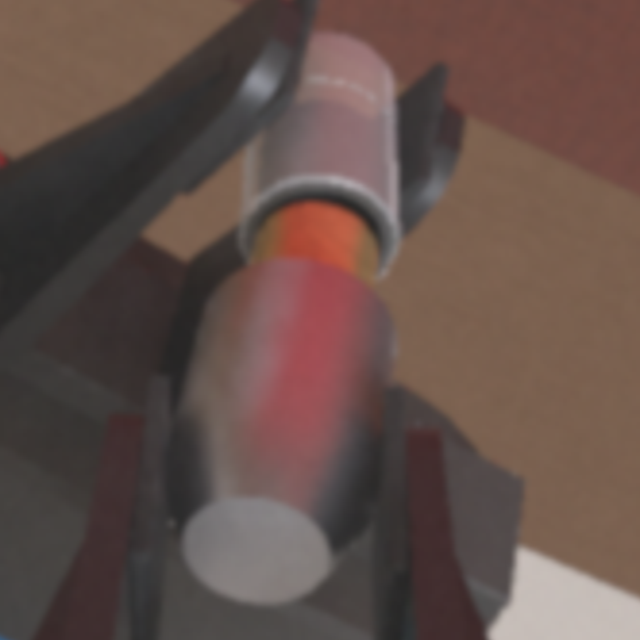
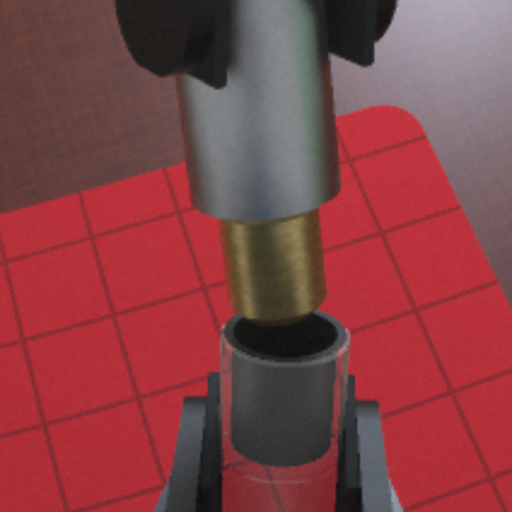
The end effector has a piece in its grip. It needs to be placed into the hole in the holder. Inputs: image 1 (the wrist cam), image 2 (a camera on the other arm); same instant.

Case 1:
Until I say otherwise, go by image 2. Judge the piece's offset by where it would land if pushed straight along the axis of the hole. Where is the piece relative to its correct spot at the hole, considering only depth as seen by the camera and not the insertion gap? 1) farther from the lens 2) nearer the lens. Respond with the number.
1
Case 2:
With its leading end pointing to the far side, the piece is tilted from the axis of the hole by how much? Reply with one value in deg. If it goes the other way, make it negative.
-1
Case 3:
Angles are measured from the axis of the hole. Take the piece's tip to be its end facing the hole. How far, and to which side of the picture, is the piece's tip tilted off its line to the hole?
8° to the right
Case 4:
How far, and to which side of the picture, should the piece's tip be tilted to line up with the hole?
8° to the left
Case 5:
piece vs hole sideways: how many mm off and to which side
0.8 mm, left
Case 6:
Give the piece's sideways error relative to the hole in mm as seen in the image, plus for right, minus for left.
-0.8 mm
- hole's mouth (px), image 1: (319, 240)
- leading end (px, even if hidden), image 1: (318, 245)
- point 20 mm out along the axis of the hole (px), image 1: (315, 394)
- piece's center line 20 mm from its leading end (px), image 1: (290, 382)
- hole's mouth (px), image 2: (285, 332)
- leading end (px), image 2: (279, 310)
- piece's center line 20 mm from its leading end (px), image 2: (260, 137)
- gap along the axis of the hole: 2.1 mm
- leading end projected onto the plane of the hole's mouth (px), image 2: (278, 328)
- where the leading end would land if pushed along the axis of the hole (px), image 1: (318, 230)
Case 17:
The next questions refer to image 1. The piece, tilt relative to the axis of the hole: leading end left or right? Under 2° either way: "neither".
right
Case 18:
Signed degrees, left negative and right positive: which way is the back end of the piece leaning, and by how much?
-6°
